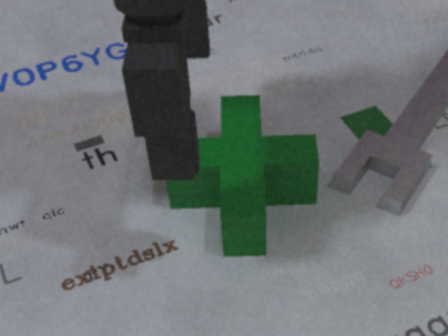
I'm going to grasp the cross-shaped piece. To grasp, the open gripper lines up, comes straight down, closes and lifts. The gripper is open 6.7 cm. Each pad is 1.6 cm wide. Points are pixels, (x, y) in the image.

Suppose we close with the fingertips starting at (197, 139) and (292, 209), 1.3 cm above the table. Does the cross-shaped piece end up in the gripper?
Yes.
